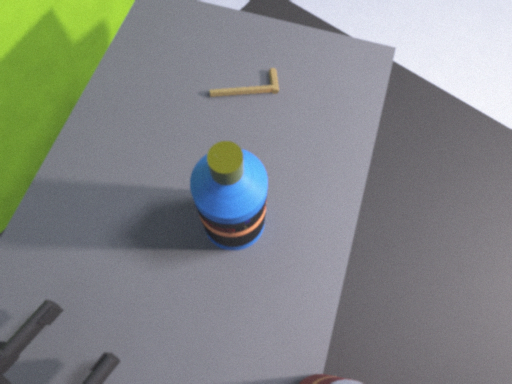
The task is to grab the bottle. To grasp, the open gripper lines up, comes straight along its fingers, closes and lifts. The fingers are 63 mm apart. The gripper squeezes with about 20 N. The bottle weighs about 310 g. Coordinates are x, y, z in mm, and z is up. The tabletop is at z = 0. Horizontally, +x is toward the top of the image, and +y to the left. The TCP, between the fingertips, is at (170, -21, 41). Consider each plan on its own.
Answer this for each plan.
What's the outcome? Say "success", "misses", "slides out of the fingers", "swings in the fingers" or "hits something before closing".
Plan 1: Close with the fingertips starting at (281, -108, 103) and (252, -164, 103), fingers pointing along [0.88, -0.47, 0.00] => slides out of the fingers
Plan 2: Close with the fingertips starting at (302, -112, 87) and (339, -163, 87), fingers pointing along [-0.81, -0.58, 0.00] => misses
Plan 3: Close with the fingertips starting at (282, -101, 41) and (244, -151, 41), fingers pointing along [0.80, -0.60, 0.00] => misses
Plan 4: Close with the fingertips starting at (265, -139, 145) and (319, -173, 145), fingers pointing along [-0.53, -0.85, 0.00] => success
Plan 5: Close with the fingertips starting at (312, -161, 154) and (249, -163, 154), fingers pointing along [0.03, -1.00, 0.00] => success
